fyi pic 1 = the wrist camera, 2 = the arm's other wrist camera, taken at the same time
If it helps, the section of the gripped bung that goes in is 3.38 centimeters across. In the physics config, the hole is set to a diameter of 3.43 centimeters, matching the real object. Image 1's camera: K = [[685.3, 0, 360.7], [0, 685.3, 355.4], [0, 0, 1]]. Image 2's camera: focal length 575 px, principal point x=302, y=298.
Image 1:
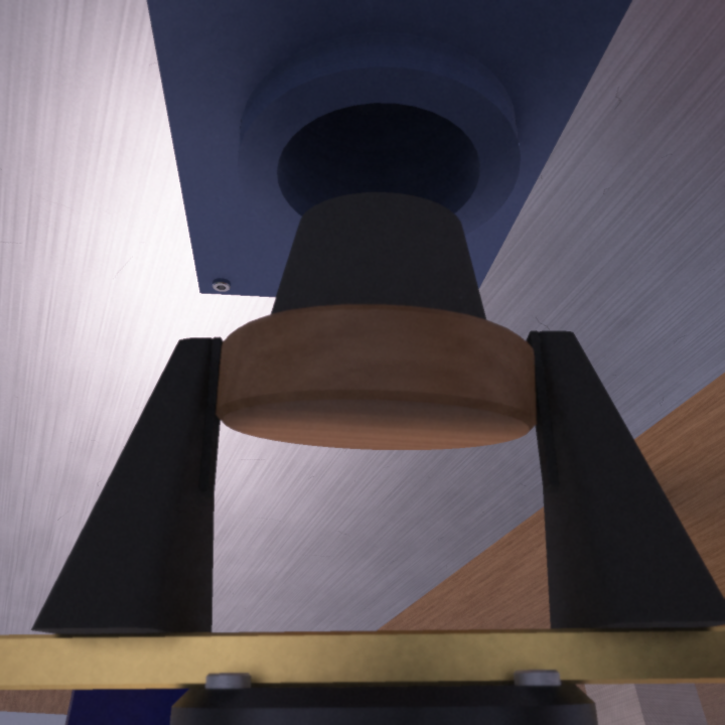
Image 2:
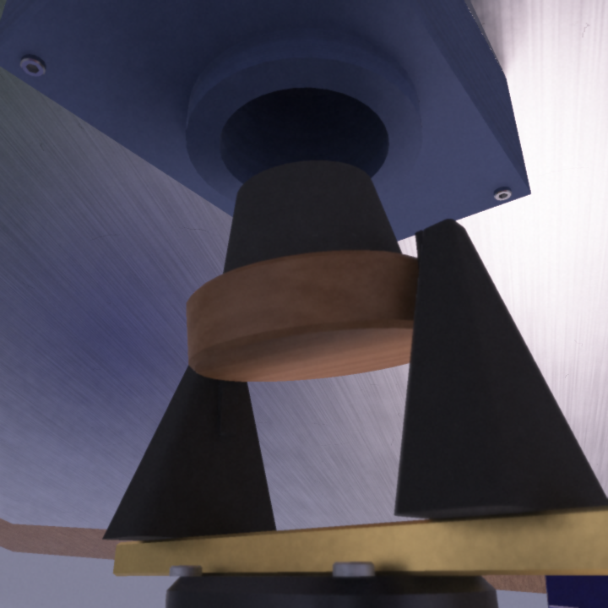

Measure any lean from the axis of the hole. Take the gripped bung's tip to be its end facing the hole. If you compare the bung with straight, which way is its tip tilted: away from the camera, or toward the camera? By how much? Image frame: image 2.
Toward the camera, 9 degrees
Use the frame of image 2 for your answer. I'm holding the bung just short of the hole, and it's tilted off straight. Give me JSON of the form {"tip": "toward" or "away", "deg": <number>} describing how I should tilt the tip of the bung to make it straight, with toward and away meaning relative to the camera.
{"tip": "away", "deg": 9}
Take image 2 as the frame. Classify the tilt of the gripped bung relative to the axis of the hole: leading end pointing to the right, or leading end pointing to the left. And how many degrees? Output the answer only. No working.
5° left
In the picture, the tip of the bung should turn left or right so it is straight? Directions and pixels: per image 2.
right
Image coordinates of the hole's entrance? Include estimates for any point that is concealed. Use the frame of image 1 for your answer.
x=378, y=179
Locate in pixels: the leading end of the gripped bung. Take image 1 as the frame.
x=380, y=232
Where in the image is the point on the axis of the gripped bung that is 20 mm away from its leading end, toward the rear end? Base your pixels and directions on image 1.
x=377, y=350
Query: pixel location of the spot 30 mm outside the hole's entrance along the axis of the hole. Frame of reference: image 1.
x=382, y=336
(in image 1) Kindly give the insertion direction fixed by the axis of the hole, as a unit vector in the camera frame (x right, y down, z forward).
[-0.01, -0.90, 0.43]
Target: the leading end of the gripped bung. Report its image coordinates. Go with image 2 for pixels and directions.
x=304, y=195
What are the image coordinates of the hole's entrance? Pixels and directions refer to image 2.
x=304, y=151
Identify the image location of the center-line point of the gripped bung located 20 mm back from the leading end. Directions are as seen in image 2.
x=315, y=293
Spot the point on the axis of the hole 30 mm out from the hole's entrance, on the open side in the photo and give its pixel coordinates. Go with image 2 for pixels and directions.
x=305, y=283
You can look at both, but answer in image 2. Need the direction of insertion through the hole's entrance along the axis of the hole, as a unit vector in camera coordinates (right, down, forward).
[-0.01, -0.90, 0.43]
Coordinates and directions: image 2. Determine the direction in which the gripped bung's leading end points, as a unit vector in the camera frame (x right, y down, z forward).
[-0.10, -0.95, 0.28]
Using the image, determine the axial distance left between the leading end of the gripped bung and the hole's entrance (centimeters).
1.10
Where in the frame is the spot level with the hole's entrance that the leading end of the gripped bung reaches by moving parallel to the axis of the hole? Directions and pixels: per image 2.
x=304, y=151
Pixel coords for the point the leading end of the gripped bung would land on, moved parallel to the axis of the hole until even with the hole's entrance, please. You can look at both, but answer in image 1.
x=379, y=179
